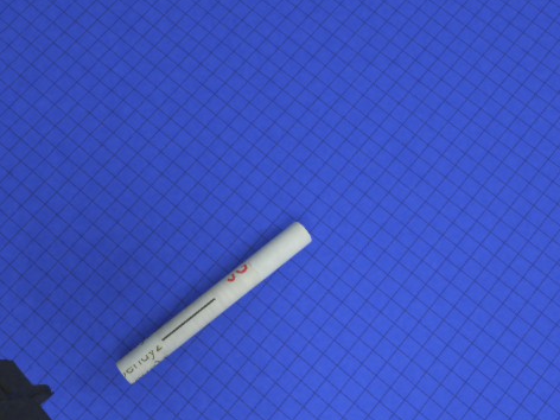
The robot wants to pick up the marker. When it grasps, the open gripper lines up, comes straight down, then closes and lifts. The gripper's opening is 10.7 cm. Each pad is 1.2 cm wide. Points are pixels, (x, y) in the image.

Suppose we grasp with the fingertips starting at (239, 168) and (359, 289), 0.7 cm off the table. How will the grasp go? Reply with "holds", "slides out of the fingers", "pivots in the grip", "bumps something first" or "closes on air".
holds
